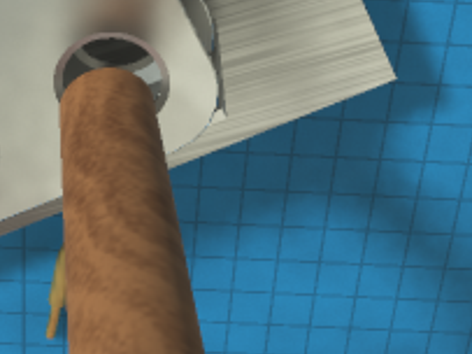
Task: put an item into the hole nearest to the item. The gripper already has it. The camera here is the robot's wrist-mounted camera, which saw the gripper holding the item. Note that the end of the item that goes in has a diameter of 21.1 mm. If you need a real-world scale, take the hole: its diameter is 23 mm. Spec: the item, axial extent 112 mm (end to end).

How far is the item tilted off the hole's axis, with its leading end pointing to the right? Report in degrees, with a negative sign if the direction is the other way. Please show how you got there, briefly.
Leading end at [107, 108]
50 mm back along its center line: [127, 275]
If it were straight, that would be at [89, 271]
The difference has a component of 38.0 px to the right
At about 5.83 px/mm, that's 38.0 / 5.83 = 6.5 mm
Its rear end leans asin(6.5 / 50) = 7° that way, so its leading end points to the left
Final answer: -7
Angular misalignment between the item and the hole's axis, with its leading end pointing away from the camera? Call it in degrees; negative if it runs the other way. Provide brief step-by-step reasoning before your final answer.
Leading end at [107, 108]
50 mm back along its center line: [127, 275]
If it were straight, that would be at [89, 271]
The difference has a component of 2.9 px further from the camera
At about 4.57 px/mm, that's 2.9 / 4.57 = 0.6 mm
Its rear end leans asin(0.6 / 50) = 1° that way, so its leading end points nearer to the camera
Final answer: -1
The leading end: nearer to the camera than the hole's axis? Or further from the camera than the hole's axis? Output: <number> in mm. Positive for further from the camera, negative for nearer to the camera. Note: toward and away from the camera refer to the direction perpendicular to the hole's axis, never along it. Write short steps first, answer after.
Leading end at [107, 108], hole at [111, 83]
Gap along the axis ≈ 10.4 mm
Pushed straight in, it lands at [109, 83]
Its miss has a component of 0.1 px nearer to the camera
Scale that way ≈ 3.73 px/mm
Offset = 0.1 / 3.73 = 0.0 mm
Final answer: 0.0
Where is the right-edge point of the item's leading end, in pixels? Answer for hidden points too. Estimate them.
[154, 109]
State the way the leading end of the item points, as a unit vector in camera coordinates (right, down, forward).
[-0.13, -0.41, 0.90]
